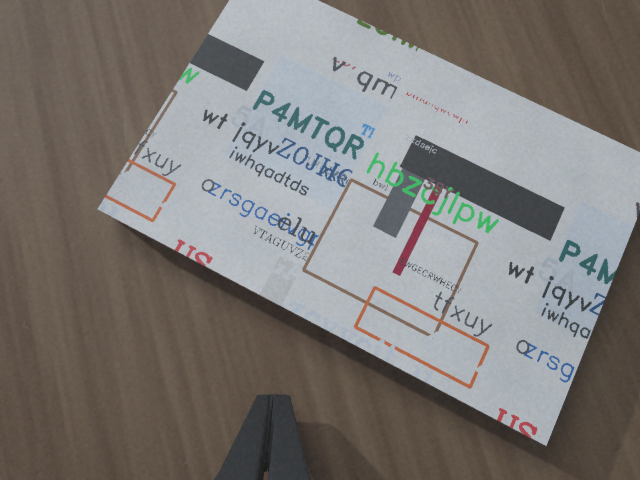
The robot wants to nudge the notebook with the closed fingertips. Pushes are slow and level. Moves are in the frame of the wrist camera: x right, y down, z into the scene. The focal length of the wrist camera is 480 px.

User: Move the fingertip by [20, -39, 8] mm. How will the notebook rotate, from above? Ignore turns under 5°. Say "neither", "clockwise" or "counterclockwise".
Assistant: neither
